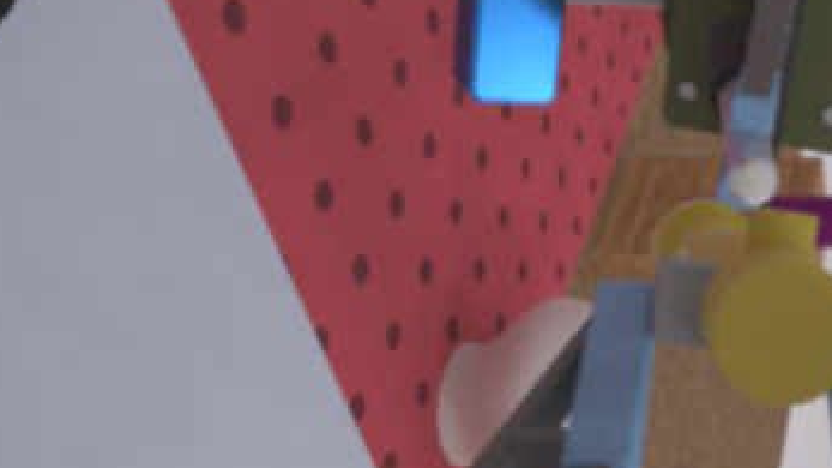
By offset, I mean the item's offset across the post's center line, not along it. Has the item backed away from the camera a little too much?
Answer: Yes
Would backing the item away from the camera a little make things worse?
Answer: Yes
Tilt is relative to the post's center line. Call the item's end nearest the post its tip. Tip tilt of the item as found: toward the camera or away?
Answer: As found, the tip is tilted 16° away from the camera.
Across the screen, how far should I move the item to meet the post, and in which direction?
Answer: 10 mm to the right
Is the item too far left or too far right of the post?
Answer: left
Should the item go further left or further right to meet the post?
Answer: right
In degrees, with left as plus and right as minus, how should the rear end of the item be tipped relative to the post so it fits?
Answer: +6°
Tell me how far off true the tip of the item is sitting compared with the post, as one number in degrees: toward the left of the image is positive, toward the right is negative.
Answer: 6°
